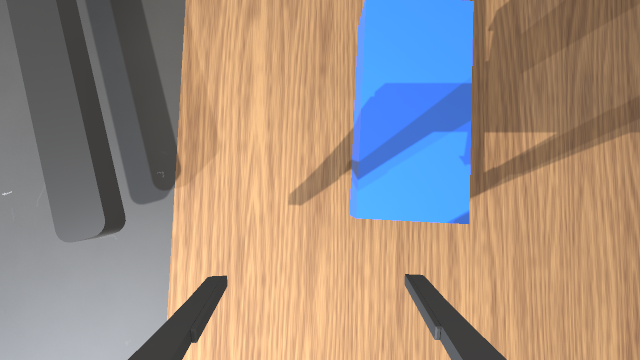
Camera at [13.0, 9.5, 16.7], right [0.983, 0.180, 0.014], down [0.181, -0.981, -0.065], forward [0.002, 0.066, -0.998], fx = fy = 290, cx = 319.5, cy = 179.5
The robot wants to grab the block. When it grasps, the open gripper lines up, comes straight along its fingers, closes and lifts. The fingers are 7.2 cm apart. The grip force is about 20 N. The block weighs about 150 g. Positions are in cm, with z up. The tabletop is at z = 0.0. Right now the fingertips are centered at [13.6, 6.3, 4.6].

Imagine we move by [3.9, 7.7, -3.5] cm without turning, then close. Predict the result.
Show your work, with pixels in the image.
Open fingertips: [345, 132] and [477, 132]
Their height above the table: 1.2 cm
Way in: clear.
The fingers overlap it by 1.8 cm from their tips.
Width at the pads: 5.4 cm
Once gripped, the pads press on it head-on.
Weight: about 150 g
Center of mass: [407, 115]
The pads can hold that.
Answer: It's held firmly, and lifts cleanly.

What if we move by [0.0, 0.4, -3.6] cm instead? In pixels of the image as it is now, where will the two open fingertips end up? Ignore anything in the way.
[250, 253] and [385, 252]

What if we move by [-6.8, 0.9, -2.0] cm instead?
[103, 224] and [254, 223]

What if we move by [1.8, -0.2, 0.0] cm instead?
[270, 293] and [447, 291]

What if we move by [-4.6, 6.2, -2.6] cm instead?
[178, 128] and [319, 128]
